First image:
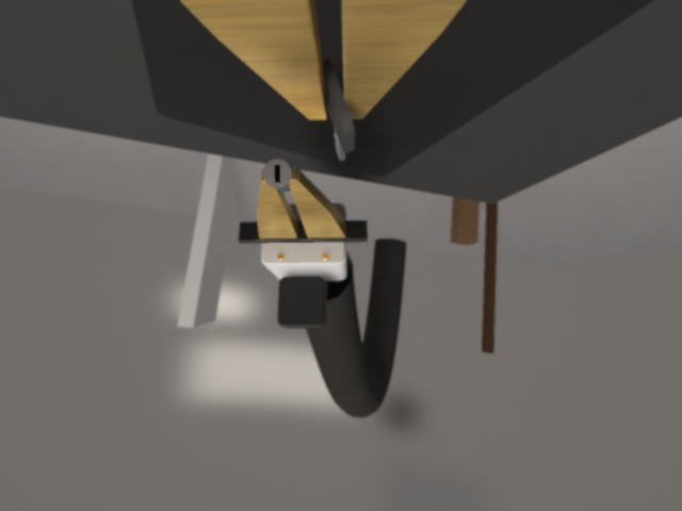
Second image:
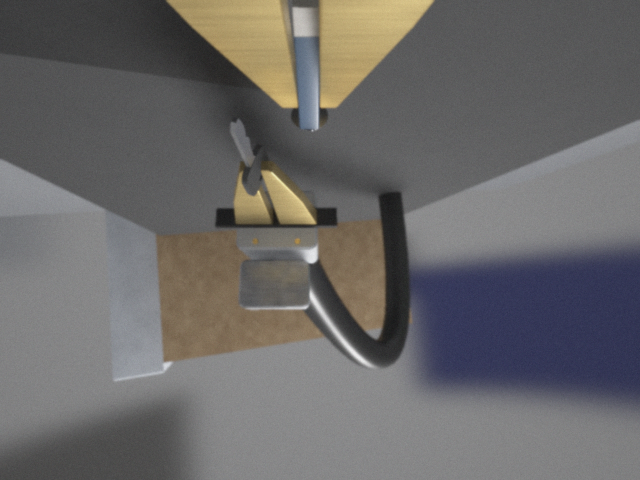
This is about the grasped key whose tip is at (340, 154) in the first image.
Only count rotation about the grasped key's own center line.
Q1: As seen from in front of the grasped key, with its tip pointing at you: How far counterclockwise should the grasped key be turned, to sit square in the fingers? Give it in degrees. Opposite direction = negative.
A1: 19.8

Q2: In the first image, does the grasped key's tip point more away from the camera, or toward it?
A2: Away

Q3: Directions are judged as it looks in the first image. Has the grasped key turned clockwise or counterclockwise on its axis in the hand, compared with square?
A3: Counterclockwise
